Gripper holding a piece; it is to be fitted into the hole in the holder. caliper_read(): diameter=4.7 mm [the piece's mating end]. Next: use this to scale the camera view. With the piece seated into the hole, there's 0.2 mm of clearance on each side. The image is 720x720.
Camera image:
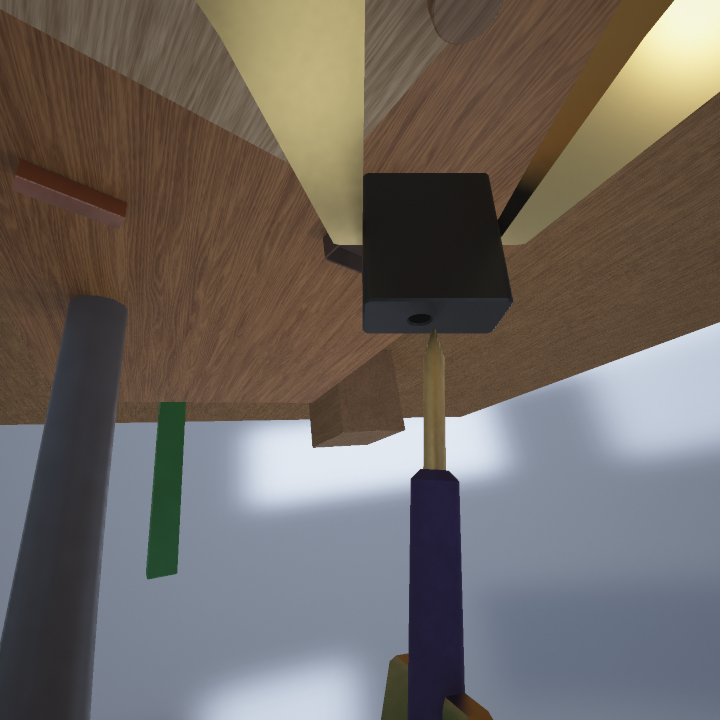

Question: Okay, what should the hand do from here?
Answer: Swing the piece's back end 4° right and 5° to the near side, pivoting on its tip. Shift the piece 3.0 mm left and 2.1 mm to the near side. Then guide it straight in.
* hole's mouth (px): [419, 320]
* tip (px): [433, 328]
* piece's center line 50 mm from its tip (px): [435, 571]
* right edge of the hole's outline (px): [430, 319]
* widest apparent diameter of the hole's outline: 22 px
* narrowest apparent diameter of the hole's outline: 10 px
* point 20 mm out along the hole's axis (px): [425, 403]
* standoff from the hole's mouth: 1.5 mm
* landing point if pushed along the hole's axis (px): [433, 323]
